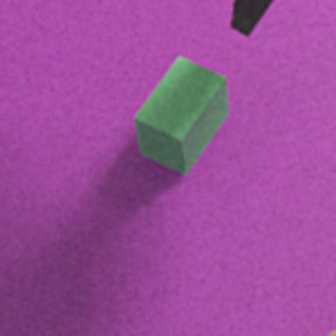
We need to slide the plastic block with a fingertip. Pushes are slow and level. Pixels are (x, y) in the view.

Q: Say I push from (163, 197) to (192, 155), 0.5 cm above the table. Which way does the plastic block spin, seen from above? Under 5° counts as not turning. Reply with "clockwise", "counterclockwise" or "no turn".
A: counterclockwise
